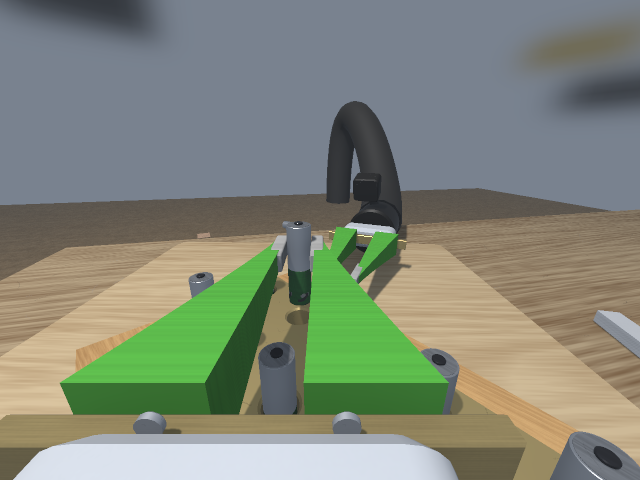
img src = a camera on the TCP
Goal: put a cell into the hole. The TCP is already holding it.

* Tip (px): (300, 299)
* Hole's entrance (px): (299, 315)
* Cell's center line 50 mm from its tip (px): (298, 224)
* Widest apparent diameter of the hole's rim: 25 px
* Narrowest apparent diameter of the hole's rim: 15 px
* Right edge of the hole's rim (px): (311, 315)
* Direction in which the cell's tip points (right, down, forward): [0.00, 0.94, 0.33]
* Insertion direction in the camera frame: [0.00, 0.94, 0.33]
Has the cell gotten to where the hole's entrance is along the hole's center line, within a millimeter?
No
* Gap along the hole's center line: 12.0 mm
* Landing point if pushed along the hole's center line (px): (301, 315)
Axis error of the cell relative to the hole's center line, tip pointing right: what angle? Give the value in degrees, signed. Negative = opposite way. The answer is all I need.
0
